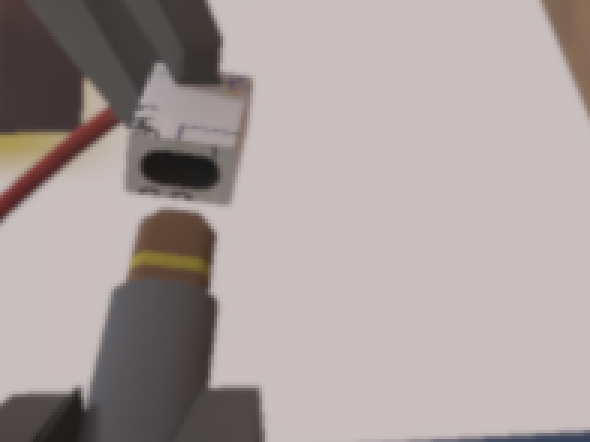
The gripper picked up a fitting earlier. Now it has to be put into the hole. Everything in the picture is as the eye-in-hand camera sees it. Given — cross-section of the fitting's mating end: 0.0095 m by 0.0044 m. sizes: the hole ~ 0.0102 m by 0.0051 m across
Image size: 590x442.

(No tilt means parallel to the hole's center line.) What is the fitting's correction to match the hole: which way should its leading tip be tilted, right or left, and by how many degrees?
Right, 3 degrees
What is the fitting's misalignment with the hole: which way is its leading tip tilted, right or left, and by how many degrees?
Left, 3 degrees
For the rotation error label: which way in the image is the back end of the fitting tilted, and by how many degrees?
Right, 3°
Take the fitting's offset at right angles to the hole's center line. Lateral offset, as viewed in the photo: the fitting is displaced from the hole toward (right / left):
Right
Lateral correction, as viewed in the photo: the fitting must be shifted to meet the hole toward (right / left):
Left
